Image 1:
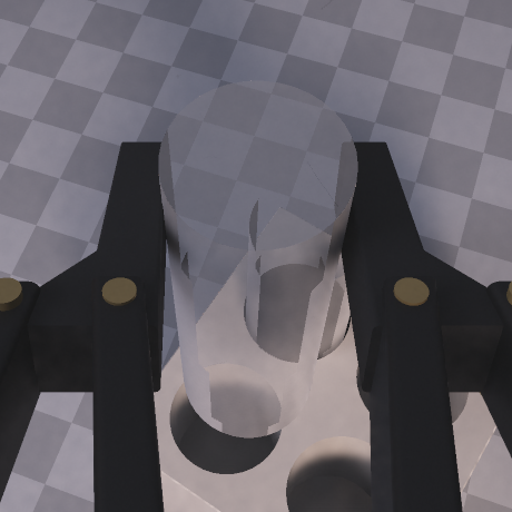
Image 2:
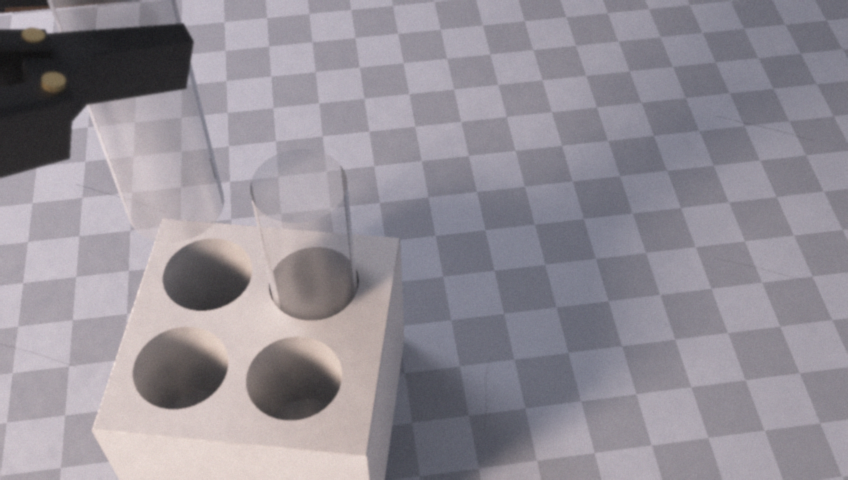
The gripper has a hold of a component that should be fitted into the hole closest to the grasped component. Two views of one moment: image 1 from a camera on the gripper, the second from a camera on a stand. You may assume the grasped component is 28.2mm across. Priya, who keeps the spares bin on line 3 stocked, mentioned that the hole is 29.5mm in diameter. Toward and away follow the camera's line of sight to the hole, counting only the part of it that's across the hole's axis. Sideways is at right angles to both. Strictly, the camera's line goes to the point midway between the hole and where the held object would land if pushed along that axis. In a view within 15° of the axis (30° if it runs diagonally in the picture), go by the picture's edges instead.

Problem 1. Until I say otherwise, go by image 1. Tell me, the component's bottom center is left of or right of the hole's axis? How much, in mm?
4.9 mm right
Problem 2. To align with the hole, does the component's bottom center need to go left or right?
left
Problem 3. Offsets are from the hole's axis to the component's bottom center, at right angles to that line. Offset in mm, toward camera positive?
3.6 mm
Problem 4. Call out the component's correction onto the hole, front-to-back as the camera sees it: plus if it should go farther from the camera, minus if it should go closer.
+3.6 mm
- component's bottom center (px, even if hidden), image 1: (247, 376)
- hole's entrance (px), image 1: (226, 417)
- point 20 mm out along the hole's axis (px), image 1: (225, 392)
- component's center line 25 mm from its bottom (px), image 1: (249, 333)
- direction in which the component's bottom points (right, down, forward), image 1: [0.02, 0.50, 0.86]
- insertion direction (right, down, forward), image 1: [0.02, 0.50, 0.86]
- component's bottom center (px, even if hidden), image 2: (176, 206)
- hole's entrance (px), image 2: (207, 273)
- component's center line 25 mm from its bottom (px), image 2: (159, 149)
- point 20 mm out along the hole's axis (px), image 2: (196, 236)
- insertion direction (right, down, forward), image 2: [0.01, 0.61, 0.79]
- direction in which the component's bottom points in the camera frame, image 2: [0.01, 0.61, 0.79]
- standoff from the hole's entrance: 42.5 mm
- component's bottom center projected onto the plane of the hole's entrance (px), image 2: (202, 288)
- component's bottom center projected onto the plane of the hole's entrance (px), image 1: (244, 431)
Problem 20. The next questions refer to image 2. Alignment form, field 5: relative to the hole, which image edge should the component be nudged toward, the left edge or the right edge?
Right edge
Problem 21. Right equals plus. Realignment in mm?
3.1 mm
